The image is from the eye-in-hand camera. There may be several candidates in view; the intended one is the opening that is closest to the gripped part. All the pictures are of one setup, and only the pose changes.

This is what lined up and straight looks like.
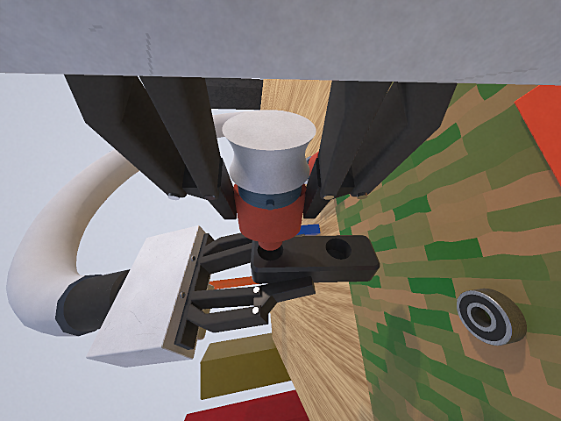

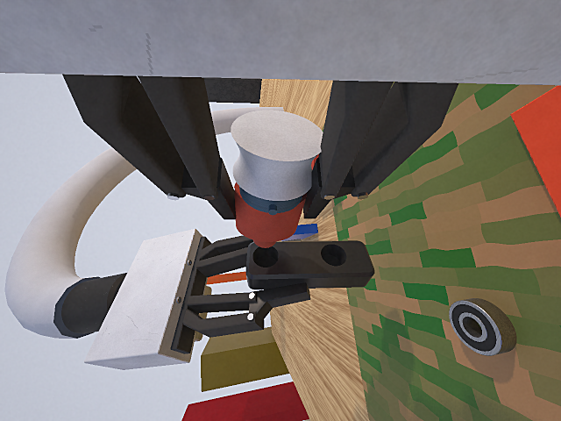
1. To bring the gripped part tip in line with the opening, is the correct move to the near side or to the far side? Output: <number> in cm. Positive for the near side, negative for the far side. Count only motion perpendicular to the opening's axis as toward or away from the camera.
0.60

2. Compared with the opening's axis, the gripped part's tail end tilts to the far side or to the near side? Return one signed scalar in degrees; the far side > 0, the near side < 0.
-3
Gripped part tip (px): (264, 237)

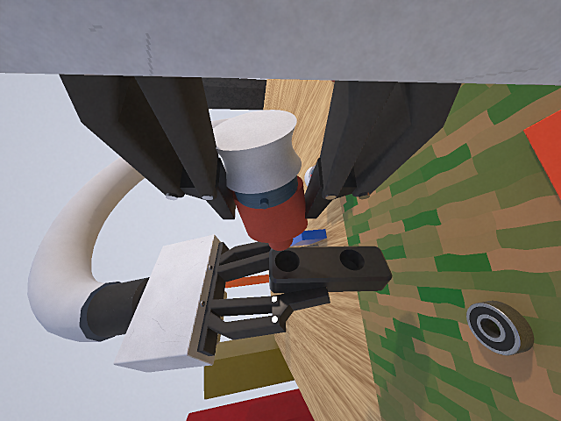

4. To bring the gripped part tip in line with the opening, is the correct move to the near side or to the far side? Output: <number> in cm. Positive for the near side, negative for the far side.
0.06

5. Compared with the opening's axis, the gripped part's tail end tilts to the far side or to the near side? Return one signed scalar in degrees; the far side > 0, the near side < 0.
1
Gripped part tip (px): (280, 241)

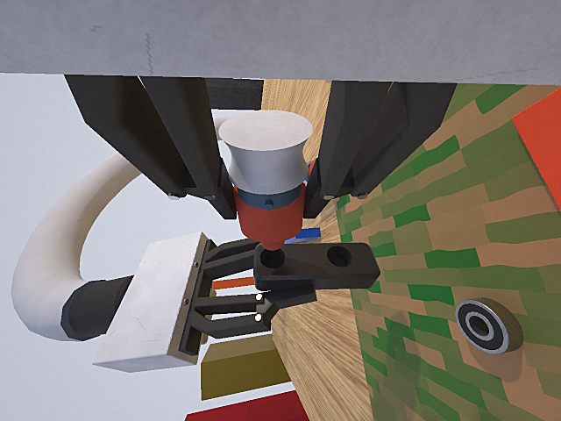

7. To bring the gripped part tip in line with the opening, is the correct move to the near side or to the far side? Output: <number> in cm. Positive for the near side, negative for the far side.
0.27

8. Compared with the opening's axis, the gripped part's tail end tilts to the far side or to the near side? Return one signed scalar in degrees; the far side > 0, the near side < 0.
0
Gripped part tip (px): (272, 240)

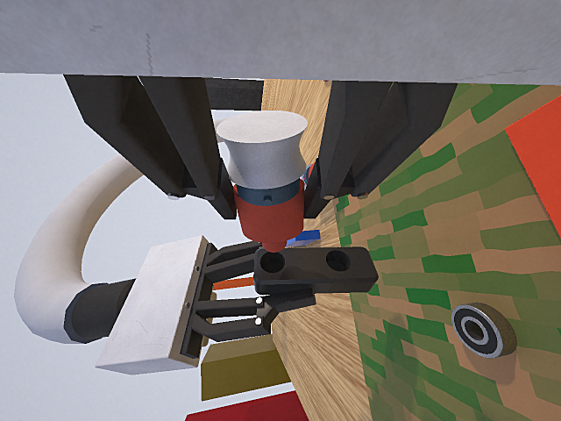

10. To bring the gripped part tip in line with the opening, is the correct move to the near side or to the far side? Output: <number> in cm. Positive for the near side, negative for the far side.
0.13

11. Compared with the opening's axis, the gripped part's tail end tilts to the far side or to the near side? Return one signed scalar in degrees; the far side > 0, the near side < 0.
4
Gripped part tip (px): (274, 242)

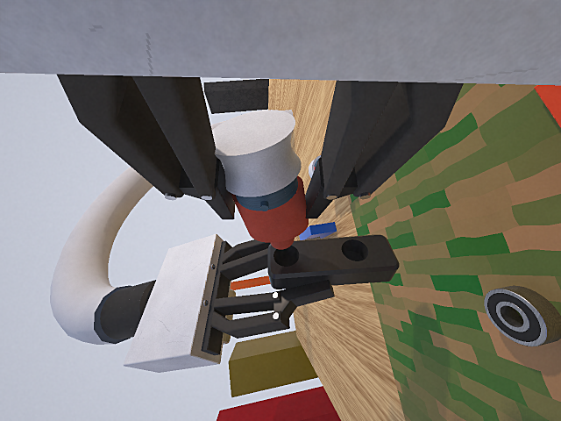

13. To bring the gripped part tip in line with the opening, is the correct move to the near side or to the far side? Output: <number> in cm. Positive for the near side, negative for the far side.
0.28
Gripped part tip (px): (282, 239)

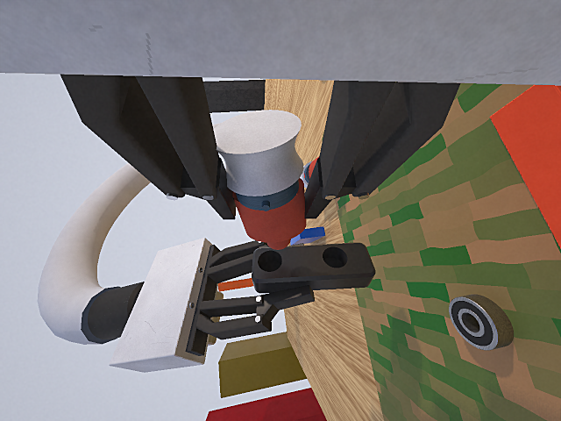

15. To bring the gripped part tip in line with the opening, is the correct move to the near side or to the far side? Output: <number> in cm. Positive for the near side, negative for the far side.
0.04

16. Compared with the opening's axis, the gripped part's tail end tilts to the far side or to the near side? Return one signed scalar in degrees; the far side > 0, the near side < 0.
0
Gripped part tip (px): (278, 239)

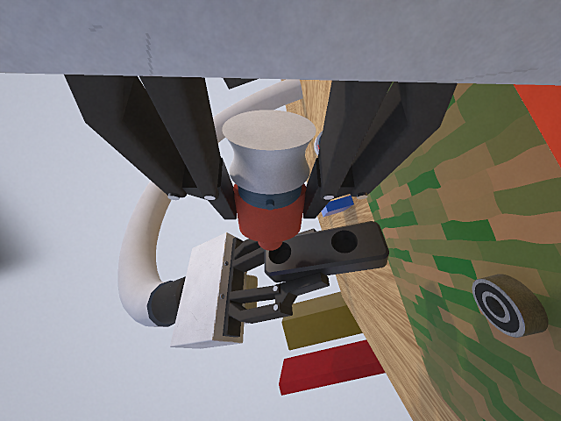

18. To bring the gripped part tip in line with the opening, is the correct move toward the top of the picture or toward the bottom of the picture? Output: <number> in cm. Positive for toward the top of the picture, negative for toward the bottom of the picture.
0.27

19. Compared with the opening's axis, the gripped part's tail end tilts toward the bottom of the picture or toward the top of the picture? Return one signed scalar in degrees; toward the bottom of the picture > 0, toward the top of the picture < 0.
-9
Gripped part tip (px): (270, 240)
